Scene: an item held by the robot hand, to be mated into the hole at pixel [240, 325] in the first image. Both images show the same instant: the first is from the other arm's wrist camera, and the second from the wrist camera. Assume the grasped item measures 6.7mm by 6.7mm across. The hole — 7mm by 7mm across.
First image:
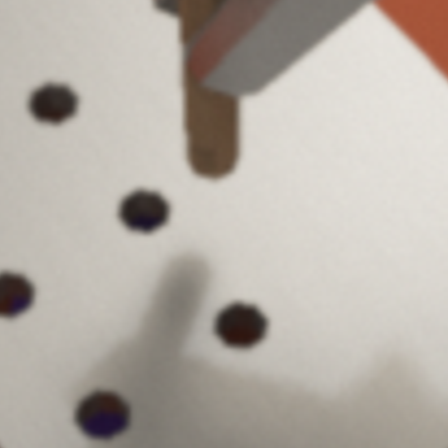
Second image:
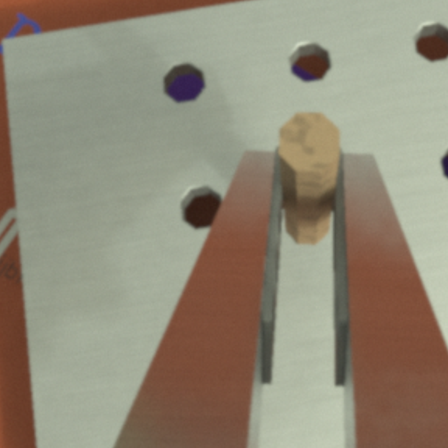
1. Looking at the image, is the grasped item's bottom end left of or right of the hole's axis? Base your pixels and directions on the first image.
Left

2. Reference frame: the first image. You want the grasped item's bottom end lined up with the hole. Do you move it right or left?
Right

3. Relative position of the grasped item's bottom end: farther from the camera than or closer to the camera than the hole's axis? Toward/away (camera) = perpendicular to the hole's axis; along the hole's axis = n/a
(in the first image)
Farther
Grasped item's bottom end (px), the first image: (213, 158)
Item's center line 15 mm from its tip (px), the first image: (211, 79)
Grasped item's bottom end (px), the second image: (307, 222)
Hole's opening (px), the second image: (201, 207)
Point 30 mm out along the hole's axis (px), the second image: (181, 163)
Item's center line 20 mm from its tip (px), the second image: (307, 195)
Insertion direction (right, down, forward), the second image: [0.01, 0.31, 0.95]
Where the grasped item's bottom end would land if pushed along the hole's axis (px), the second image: (306, 235)
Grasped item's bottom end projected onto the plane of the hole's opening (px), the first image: (214, 211)

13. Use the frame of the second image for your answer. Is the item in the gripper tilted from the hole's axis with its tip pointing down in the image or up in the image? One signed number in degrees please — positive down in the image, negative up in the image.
0

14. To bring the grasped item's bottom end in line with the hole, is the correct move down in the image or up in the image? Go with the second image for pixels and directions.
Up

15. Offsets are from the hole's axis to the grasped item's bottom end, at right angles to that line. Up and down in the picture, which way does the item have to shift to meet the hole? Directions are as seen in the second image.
Up
